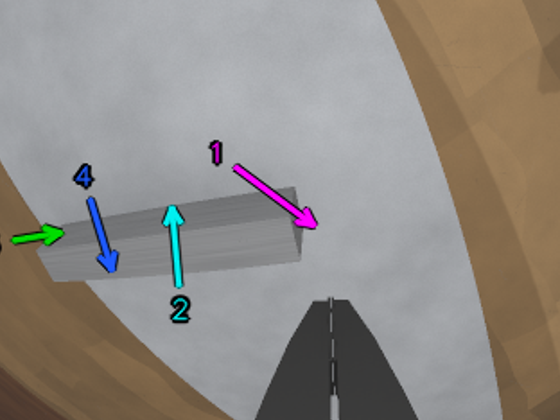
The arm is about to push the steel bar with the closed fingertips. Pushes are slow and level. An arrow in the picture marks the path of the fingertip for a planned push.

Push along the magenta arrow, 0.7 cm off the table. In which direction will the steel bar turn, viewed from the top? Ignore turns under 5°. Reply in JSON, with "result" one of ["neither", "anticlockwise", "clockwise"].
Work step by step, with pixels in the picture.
The push goes from (236, 167) to (313, 224).
In the picture, it goes mostly right.
The center of mass is at (152, 241). Projected to the push's height, it's at (158, 233).
The push's line passes above the center of mass.
Pushing right, above the center of mass, turns it clockwise.
Answer: {"result": "clockwise"}
